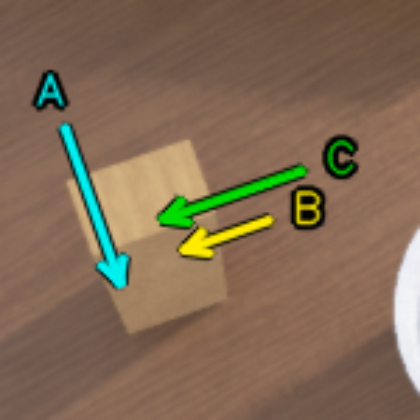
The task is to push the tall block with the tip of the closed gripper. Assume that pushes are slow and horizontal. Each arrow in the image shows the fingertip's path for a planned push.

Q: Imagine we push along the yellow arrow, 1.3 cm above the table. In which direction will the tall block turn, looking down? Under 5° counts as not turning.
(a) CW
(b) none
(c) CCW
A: c
